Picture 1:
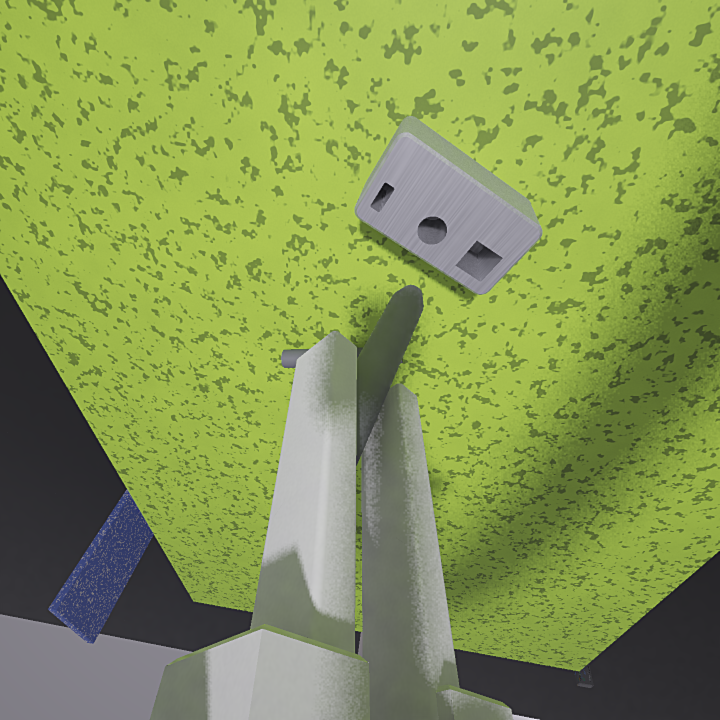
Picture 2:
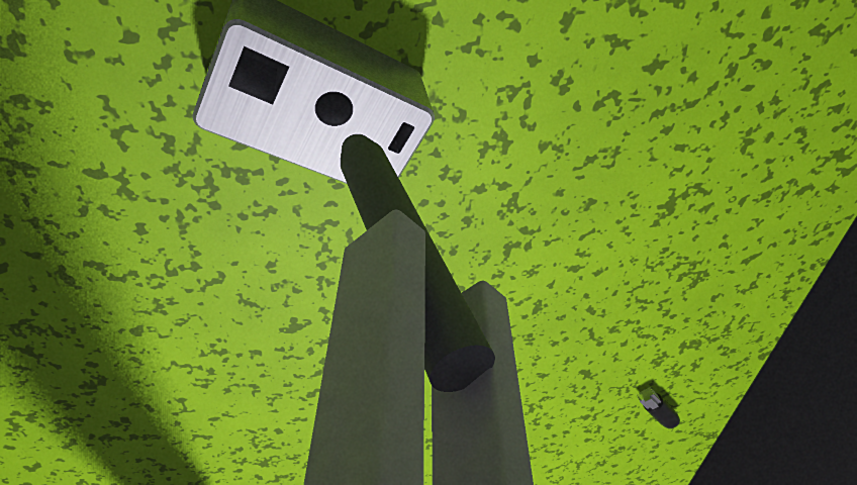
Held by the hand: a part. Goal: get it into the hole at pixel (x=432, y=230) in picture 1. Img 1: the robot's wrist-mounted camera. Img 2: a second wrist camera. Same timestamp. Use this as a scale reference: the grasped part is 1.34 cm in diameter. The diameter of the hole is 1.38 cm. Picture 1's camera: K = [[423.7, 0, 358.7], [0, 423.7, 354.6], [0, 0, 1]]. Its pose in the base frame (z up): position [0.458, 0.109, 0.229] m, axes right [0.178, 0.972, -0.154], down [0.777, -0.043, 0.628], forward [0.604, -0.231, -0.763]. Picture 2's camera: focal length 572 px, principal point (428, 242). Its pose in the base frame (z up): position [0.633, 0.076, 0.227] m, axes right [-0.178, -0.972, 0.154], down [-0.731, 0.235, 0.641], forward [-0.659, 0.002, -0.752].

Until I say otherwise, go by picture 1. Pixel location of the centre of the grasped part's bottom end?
(411, 294)
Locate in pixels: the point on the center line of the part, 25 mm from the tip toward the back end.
(395, 327)
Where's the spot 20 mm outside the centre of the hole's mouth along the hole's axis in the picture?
(431, 249)
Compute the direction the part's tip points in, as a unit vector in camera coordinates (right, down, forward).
[0.33, -0.59, 0.74]
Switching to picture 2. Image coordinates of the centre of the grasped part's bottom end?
(356, 146)
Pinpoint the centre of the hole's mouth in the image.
(334, 109)
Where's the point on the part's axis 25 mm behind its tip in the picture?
(378, 194)
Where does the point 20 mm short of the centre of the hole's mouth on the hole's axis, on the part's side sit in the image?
(335, 136)
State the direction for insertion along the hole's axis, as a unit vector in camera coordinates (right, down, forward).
[-0.15, -0.64, 0.75]
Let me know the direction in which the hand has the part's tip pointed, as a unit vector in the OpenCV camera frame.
[-0.33, -0.62, 0.71]
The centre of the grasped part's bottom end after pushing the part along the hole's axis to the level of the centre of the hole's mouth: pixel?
(349, 84)
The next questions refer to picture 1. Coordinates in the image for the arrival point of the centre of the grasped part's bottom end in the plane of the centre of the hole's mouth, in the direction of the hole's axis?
(417, 248)
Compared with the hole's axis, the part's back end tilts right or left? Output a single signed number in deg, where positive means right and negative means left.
-10
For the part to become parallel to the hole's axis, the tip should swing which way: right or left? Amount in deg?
10° left
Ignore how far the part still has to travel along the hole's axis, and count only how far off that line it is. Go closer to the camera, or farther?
Closer.
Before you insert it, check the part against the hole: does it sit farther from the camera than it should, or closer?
Farther
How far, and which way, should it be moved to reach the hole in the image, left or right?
6 mm right
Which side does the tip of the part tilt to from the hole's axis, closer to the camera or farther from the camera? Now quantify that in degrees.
1° farther
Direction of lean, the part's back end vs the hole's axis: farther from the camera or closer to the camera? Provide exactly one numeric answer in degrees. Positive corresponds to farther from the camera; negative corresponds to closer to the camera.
-1
